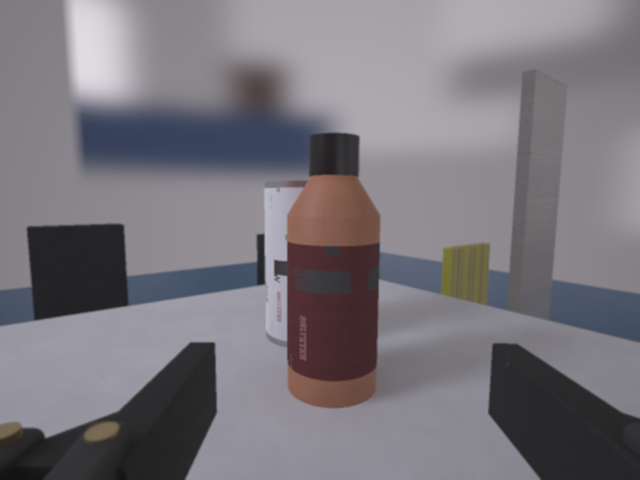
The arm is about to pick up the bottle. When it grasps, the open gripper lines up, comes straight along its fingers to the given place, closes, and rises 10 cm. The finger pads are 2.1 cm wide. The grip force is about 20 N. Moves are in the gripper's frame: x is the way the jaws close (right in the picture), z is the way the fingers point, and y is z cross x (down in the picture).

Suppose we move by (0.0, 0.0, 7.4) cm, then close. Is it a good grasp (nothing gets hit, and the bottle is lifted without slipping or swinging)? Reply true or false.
false

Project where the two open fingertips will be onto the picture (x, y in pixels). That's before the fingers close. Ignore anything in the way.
(260, 301) and (417, 301)

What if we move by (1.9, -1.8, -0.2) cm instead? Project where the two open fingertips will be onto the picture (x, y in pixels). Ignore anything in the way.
(284, 316) and (569, 317)

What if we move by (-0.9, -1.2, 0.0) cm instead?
(180, 334) and (458, 335)

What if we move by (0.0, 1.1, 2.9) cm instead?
(239, 367) and (450, 367)

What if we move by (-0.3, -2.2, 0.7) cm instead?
(209, 291) and (472, 293)

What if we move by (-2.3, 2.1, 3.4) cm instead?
(179, 386) and (381, 387)

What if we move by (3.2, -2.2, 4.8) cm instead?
(328, 267) and (515, 268)

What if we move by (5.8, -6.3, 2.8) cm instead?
(409, 156) and (634, 158)
